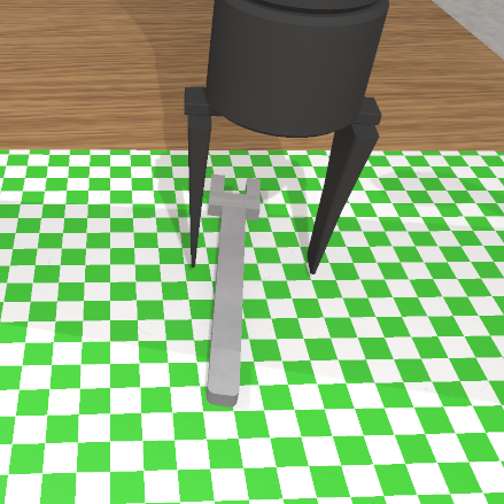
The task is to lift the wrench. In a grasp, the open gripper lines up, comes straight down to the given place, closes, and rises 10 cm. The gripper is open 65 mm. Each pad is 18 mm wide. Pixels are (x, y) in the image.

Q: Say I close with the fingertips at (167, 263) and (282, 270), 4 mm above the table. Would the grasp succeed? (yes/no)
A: yes
